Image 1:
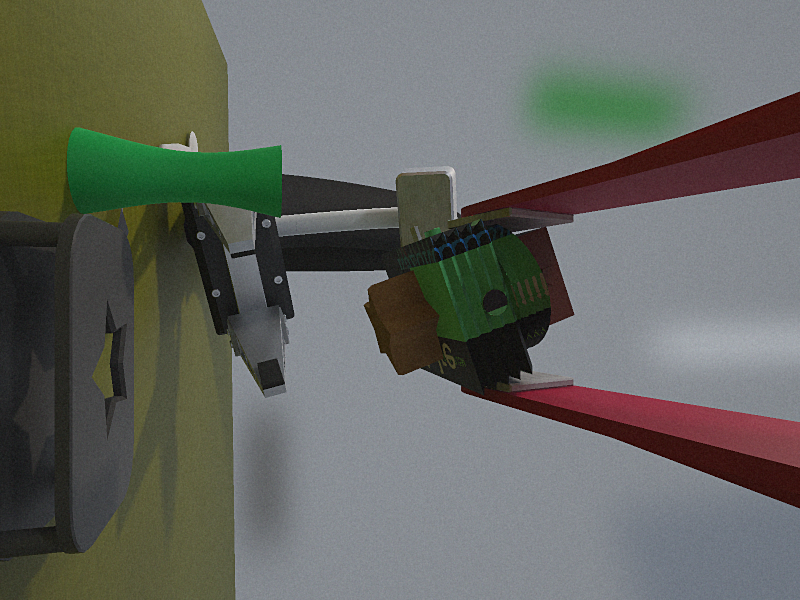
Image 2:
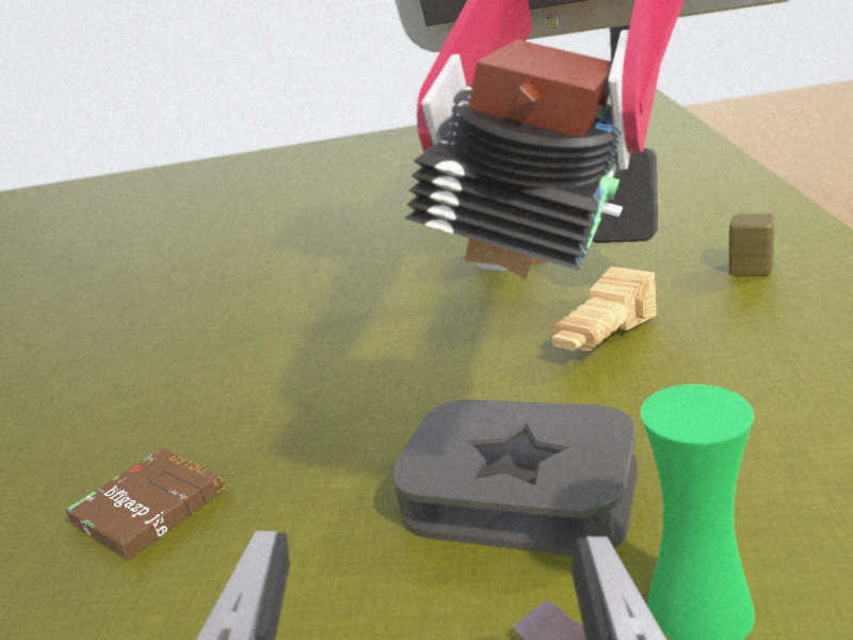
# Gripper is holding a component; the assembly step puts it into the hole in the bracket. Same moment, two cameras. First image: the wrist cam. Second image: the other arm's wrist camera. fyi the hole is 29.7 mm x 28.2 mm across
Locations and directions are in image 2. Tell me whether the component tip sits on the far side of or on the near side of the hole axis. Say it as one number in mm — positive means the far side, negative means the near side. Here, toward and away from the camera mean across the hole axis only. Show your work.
Image 2: tip at (506, 254), hole at (513, 454)
Image 1: tip at (379, 331), hole at (113, 367)
Let g be the gap along the axis, d the offset away from image 2's camera, and s the offset to the right in image 2
s ≈ 6.0 mm
In image 2 it looks 51.6 mm out along the axis: 0.81 g + 0.59 d - 0.01 s = 51.6
In image 1 it looks 67.0 mm out along the axis: 0.97 g - 0.21 d - 0.1 s = 67.0
Solving: g = 68.3 mm, d = -6.3 mm
So: -6.3
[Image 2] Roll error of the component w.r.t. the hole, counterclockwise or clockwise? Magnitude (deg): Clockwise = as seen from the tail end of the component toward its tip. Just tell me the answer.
0°
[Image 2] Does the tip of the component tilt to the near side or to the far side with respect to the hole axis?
Far side
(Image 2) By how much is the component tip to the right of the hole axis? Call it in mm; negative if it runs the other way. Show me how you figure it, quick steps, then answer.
Tip at (506, 254), hole at (513, 454)
Gap along the axis ≈ 68.1 mm
Pushed straight in, it lands at (534, 463)
Its miss has a component of 19.7 px right
Scale that way ≈ 3.27 px/mm
Offset = 19.7 / 3.27 = 6.0 mm
So: 6.0
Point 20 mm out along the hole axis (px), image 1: (199, 364)
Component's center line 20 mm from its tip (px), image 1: (441, 307)
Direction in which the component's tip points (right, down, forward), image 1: [-0.91, 0.34, -0.24]
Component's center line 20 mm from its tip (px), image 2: (523, 183)
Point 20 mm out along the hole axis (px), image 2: (505, 399)
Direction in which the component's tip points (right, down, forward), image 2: [-0.16, 0.84, 0.52]
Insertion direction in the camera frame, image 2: [0.17, 0.90, 0.41]
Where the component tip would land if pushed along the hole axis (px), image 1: (117, 335)
